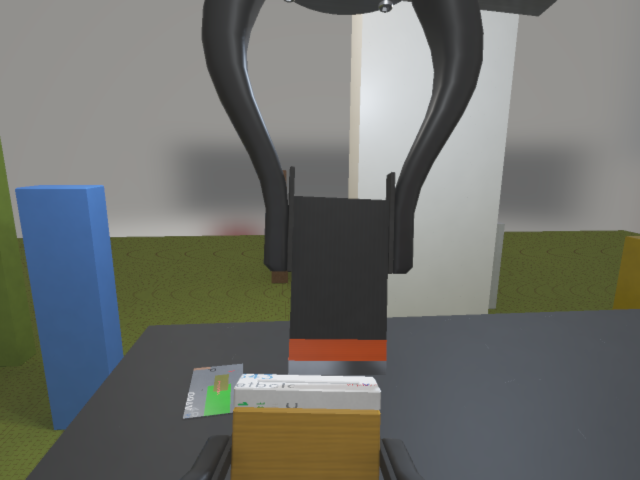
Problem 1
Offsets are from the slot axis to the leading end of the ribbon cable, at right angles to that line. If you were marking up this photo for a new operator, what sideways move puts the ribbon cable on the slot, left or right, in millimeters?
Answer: Left, 8.4 mm
